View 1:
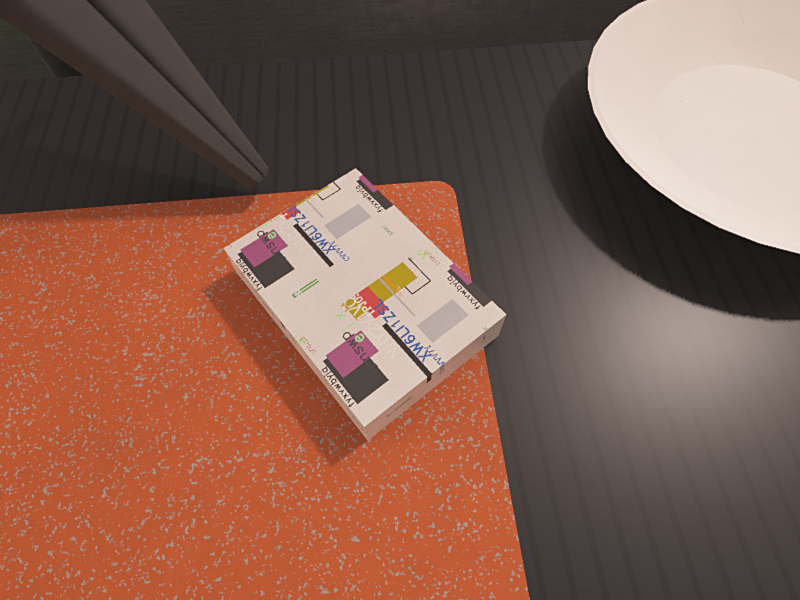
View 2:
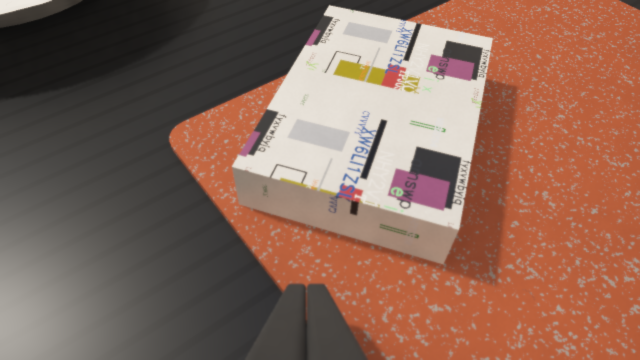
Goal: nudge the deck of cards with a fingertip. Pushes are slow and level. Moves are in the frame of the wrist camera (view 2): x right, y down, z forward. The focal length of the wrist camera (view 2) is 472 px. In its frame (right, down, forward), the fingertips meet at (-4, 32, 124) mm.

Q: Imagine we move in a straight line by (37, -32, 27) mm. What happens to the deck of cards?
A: It slides, and turns counterclockwise by about 20° (seen from above).
